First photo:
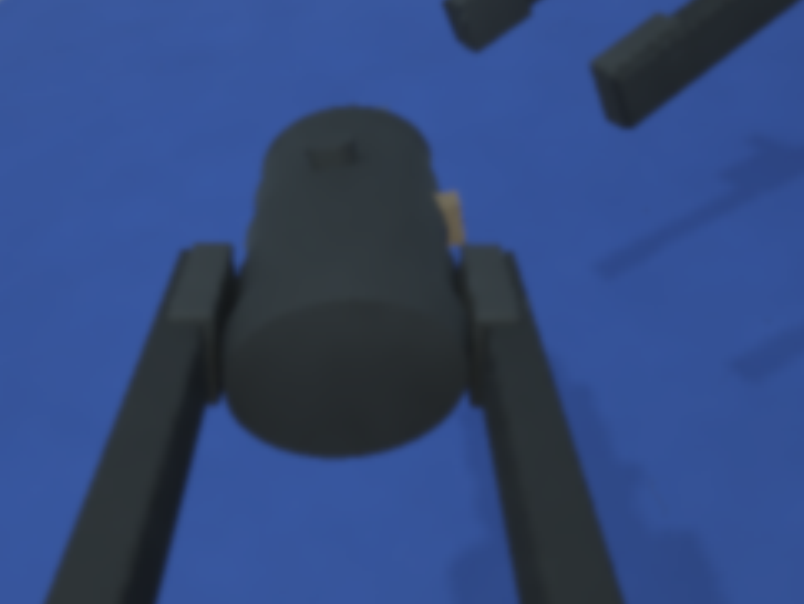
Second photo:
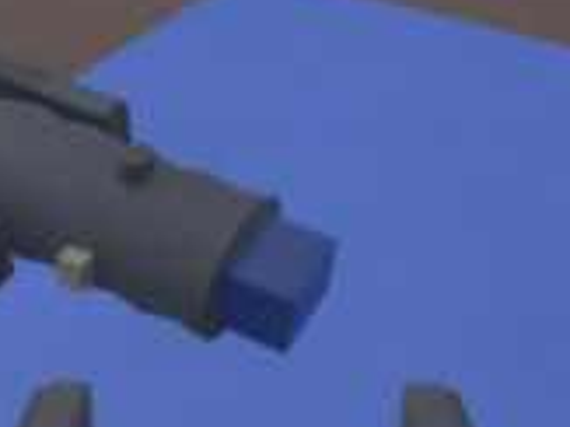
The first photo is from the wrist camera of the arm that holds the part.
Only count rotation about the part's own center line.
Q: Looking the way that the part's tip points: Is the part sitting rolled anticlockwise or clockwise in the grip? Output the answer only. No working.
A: Anticlockwise

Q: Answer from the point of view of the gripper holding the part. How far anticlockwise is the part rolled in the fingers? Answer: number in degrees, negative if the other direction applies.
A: 10

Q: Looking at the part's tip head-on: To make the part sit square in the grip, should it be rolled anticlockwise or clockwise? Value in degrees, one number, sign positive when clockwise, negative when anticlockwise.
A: -10

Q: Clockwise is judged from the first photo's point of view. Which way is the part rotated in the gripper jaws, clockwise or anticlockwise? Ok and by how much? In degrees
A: 10° anticlockwise
